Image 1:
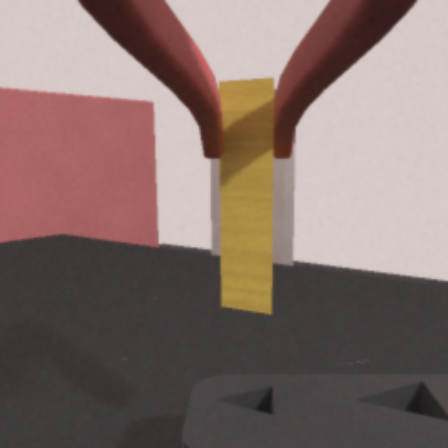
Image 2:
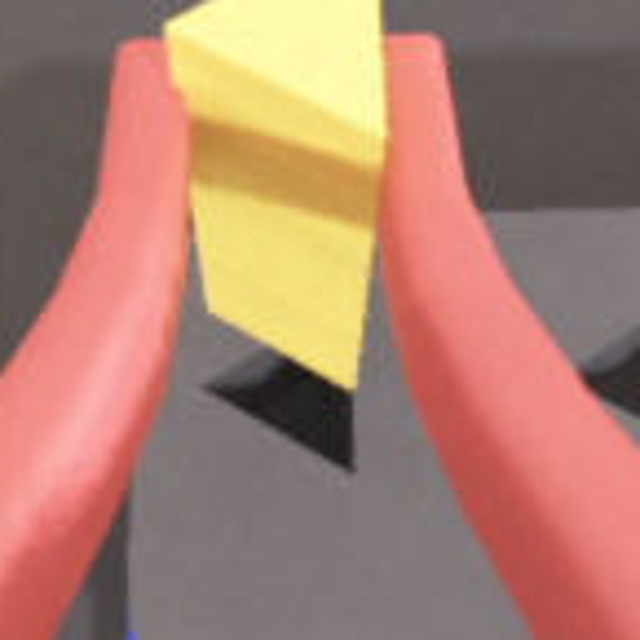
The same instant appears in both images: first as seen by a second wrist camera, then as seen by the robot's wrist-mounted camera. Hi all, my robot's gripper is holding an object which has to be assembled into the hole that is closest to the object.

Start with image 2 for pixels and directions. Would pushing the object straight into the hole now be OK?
Yes. It's lined up and straight, so guide it straight in.
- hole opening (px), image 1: (253, 399)
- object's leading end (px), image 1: (254, 306)
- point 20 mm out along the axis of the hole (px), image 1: (254, 337)
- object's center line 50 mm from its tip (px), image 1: (254, 131)
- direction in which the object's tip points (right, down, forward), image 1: [0.00, 0.98, 0.22]
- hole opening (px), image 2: (301, 384)
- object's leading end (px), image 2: (302, 307)
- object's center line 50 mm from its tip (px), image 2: (306, 104)
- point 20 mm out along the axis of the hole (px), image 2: (302, 335)
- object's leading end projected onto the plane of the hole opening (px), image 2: (301, 384)
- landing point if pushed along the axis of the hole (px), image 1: (253, 399)
